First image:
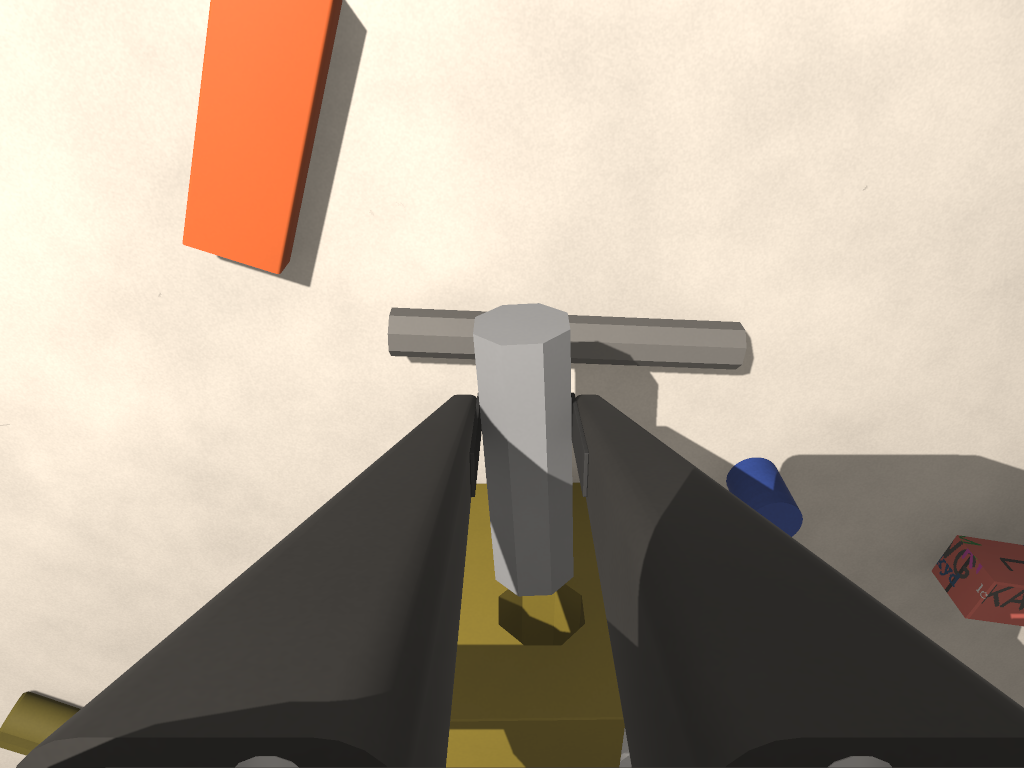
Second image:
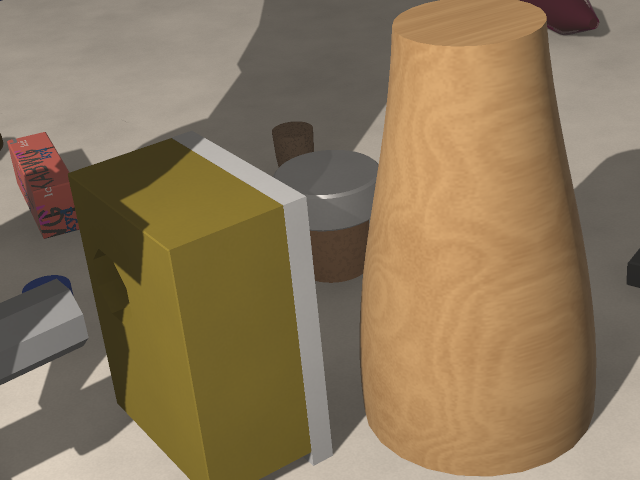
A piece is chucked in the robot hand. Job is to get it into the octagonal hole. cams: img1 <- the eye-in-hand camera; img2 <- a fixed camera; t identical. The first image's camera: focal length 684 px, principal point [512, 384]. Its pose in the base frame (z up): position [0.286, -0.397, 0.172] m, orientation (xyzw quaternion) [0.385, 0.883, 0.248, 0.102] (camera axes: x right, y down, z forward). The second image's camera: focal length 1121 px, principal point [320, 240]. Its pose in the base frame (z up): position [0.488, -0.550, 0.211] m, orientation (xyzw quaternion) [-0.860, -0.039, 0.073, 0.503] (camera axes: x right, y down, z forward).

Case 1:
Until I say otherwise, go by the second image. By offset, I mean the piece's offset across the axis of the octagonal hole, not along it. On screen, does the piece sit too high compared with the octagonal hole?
No
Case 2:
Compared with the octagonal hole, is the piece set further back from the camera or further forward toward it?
Further forward
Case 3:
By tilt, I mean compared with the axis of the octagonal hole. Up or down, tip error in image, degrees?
Up 2°
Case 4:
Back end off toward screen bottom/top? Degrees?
Toward screen bottom, 2°
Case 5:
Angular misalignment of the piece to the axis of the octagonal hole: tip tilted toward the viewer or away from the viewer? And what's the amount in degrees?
away, 2°
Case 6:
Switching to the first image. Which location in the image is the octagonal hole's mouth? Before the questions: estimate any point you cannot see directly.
[541, 609]
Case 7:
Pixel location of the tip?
[534, 566]
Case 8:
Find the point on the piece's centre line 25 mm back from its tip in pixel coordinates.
[529, 484]
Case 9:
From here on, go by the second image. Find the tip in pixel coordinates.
[70, 312]
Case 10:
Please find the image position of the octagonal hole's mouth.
[112, 287]
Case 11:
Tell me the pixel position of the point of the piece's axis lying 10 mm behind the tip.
[36, 327]
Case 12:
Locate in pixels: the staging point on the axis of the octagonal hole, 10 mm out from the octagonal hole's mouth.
[79, 300]
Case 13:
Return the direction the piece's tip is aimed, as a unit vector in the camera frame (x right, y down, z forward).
[0.78, -0.37, 0.50]
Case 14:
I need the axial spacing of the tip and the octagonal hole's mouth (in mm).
13.8 mm
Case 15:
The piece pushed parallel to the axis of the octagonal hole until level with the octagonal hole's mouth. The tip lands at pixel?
[115, 293]
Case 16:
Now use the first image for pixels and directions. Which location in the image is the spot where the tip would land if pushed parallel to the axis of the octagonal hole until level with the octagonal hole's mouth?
[533, 605]
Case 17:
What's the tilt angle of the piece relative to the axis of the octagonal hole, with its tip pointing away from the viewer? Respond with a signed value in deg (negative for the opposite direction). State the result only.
-1
